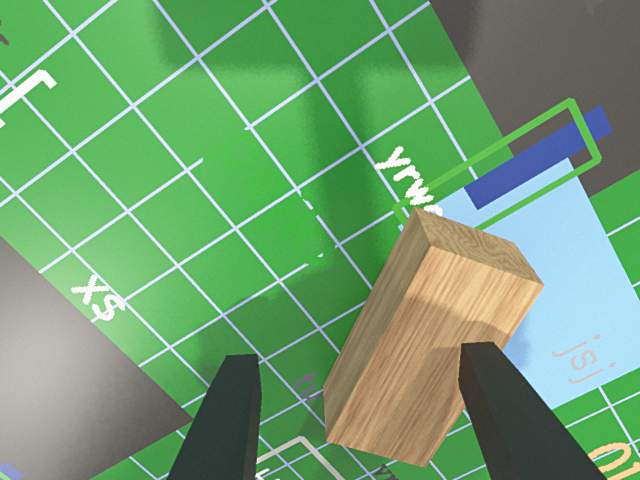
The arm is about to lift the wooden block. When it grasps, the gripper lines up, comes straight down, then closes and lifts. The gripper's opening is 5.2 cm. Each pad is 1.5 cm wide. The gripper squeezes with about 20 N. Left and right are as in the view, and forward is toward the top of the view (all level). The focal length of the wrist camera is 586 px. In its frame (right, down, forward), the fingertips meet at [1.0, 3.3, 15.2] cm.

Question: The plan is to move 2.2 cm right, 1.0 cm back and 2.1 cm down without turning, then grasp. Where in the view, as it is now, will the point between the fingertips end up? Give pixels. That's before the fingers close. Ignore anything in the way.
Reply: [423, 347]

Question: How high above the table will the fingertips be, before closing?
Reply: 1.5 cm

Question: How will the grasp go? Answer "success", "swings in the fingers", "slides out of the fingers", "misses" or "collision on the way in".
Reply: success
